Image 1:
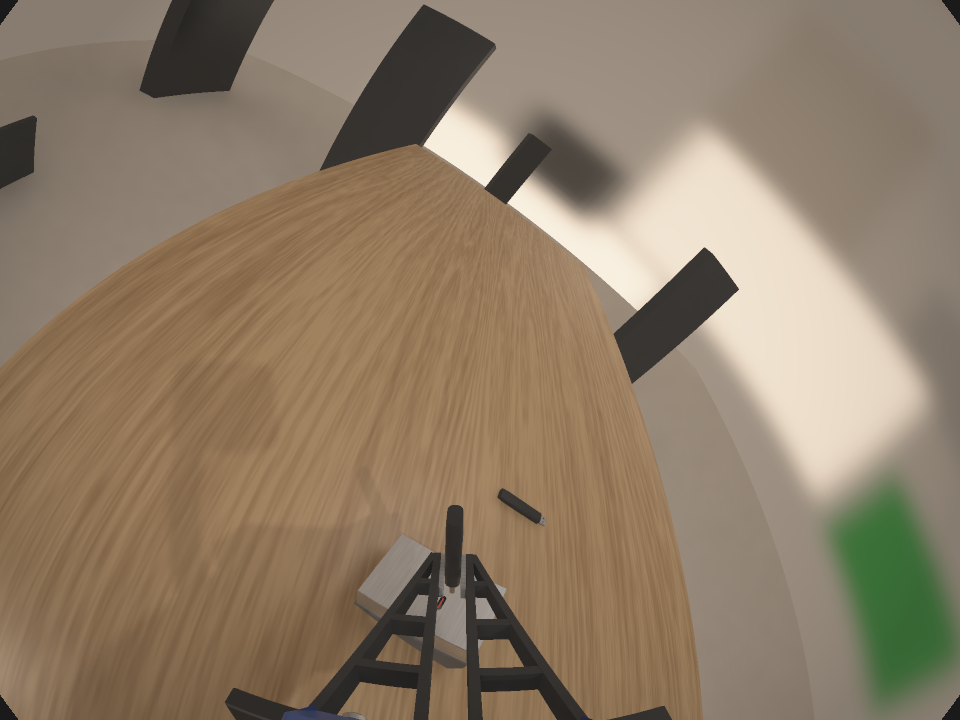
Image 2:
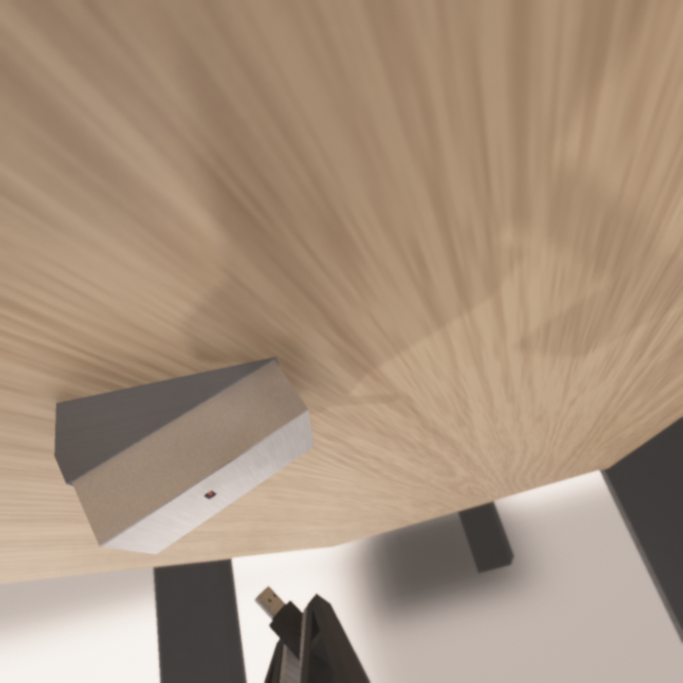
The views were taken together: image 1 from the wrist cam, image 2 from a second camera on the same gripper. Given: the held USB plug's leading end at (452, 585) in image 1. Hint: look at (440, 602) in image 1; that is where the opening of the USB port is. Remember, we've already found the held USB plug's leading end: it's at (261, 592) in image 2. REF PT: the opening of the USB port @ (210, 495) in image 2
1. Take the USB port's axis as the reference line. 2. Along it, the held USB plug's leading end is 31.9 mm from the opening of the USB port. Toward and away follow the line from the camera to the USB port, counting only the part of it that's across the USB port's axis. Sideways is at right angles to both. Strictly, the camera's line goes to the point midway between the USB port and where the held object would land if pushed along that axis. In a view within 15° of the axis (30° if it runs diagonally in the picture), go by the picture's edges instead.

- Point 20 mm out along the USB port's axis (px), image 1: (449, 588)

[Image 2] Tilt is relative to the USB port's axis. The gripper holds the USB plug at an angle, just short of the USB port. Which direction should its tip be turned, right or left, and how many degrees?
Right, 13 degrees
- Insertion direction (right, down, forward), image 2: [-0.57, -0.73, 0.37]
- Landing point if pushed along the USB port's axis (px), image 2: (206, 493)

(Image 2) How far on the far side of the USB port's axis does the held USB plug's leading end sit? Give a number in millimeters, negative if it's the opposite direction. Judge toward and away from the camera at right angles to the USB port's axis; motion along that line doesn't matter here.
-4.0

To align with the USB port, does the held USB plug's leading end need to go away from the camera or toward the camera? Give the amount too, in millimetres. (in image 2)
Away, 4.0 mm
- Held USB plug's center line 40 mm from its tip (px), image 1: (454, 529)
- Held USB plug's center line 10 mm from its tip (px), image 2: (287, 620)

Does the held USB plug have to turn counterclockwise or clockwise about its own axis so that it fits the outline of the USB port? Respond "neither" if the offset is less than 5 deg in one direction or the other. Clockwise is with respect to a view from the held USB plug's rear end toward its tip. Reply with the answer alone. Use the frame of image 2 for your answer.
Clockwise
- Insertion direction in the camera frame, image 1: [-0.28, 0.83, 0.48]
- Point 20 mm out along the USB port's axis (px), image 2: (242, 553)
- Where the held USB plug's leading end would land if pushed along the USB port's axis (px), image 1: (437, 609)

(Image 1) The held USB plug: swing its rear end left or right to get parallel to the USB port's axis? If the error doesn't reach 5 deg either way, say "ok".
Right

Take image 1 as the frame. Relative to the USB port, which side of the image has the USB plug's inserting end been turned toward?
Right
